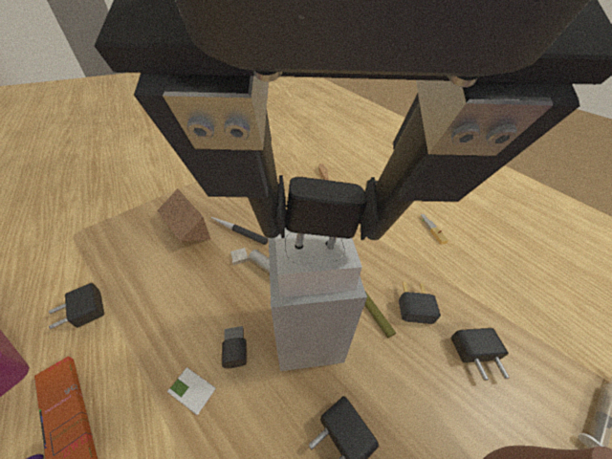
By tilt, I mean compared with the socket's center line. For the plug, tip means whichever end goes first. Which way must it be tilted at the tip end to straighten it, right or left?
right
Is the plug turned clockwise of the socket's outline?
Yes.
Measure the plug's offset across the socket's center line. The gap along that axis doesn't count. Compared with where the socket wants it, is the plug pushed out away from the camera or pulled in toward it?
Pulled in
